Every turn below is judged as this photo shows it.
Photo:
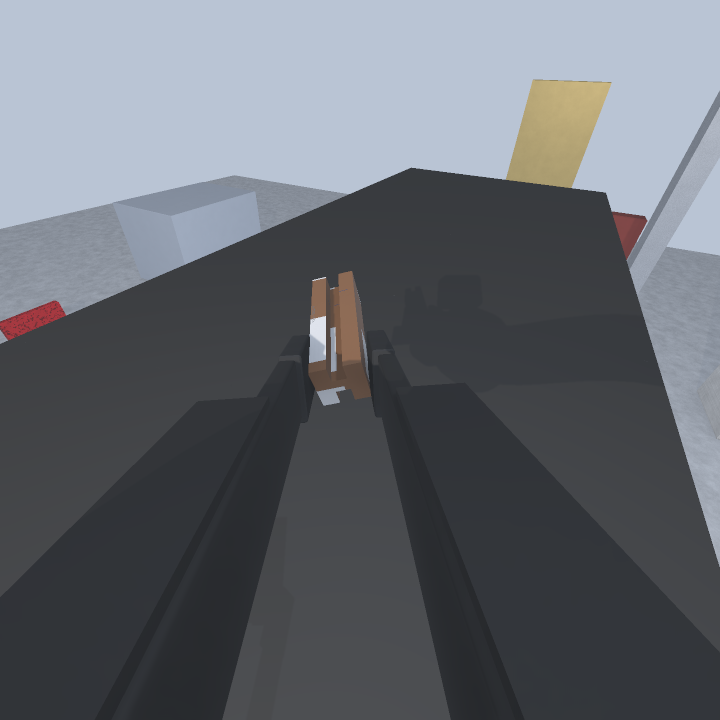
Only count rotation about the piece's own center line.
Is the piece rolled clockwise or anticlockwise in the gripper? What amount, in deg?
11 degrees anticlockwise
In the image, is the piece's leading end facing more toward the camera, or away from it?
away
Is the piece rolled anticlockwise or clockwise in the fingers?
anticlockwise
